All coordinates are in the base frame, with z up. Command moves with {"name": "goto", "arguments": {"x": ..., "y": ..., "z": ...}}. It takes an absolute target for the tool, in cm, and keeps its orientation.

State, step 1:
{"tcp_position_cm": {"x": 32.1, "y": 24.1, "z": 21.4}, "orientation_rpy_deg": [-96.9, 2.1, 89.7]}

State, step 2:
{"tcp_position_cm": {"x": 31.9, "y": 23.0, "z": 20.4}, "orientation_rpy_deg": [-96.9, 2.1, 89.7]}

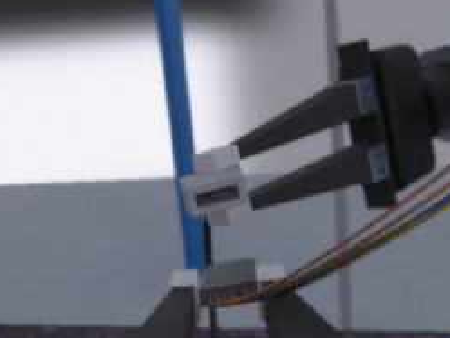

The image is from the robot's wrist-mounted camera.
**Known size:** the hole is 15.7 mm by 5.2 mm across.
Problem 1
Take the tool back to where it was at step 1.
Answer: {"name": "goto", "arguments": {"x": 32.1, "y": 24.1, "z": 21.4}}
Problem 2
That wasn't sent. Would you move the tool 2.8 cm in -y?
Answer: {"name": "goto", "arguments": {"x": 31.9, "y": 20.2, "z": 20.4}}
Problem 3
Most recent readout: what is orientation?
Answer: [-96.9, 2.1, 89.7]
